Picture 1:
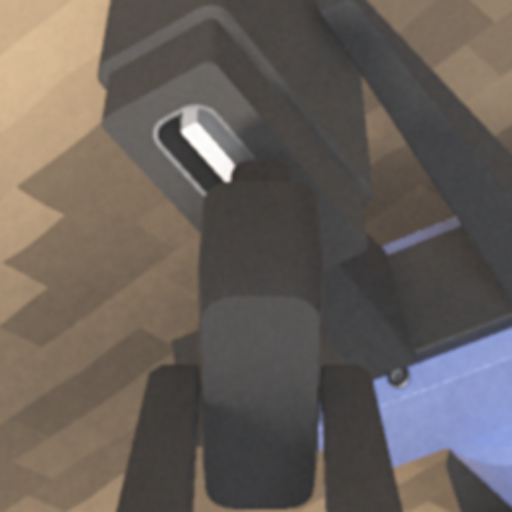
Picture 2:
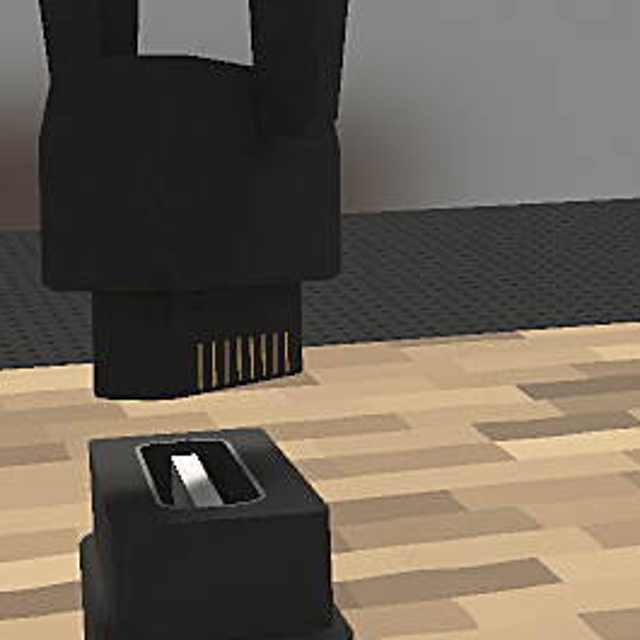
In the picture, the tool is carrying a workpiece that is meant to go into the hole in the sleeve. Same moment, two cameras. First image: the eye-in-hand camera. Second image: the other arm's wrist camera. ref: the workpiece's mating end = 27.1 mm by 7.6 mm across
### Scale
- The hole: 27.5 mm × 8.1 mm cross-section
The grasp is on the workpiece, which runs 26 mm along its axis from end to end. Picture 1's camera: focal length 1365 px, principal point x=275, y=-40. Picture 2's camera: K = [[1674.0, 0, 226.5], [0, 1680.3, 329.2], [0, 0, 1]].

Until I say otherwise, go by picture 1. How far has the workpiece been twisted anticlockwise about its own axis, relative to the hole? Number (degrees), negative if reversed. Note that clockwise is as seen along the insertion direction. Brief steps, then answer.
Across its leading end, its midline runs from x=230, y=249 to x=292, y=249
Matched to the hole, that would run from x=235, y=263 to x=287, y=235
So it's rolled about 34° clockwise
Answer: -34

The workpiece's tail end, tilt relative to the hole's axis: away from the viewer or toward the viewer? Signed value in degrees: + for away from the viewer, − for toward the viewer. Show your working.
Leading end at x=261, y=249
20 mm back along its center line: x=260, y=367
If it were straight, that would be at x=261, y=377
The difference has a component of 9.3 px toward the viewer
At about 6.3 px/mm, that's 9.3 / 6.3 = 1.5 mm
Its tail end leans asin(1.5 / 20) = 4° that way, so its leading end points away from the viewer
Answer: -4

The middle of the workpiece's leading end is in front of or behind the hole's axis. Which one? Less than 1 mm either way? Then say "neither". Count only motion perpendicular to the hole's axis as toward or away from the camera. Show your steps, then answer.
Picture 1: leading end at x=261, y=249, hole at x=238, y=186
Picture 2: leading end at x=205, y=384, hole at x=195, y=470
Let g be the gap along the axis, d the offset away from picture 1's camera, and s the offset to the right in picture 1
s ≈ 2.9 mm
In picture 1 it looks 7.5 mm out along the axis: 0.66 g + 0.75 d - 0.01 s = 7.5
In picture 2 it looks 7.2 mm out along the axis: 0.98 g - 0.18 d - 0.1 s = 7.2
Solving: g = 8.2 mm, d = 2.9 mm
Answer: Behind

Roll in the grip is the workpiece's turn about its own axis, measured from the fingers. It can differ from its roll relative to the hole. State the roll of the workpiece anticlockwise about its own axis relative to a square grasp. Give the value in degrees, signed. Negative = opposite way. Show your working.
Across its leading end, its midline runs from x=230, y=249 to x=292, y=249
Square in the fingers, that would run from x=230, y=249 to x=292, y=249
So it's rolled about 0°
Answer: 0

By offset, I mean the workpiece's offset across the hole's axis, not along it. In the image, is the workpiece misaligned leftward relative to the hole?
No

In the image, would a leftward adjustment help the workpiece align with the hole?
Yes

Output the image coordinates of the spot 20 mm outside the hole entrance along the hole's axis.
x=235, y=303

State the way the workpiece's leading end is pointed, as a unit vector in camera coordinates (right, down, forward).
[-0.01, -0.46, 0.89]

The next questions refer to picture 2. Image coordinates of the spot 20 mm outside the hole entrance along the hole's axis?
x=183, y=241

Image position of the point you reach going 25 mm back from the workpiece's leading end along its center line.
x=199, y=85

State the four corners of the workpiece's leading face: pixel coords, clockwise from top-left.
x=81, y=399, x=236, y=370, x=311, y=372, x=167, y=401

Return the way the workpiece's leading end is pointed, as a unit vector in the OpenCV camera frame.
[0.02, 1.00, 0.06]

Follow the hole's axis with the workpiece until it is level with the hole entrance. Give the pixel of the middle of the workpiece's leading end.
x=209, y=479

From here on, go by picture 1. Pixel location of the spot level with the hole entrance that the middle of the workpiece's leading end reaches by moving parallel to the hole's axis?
x=261, y=204
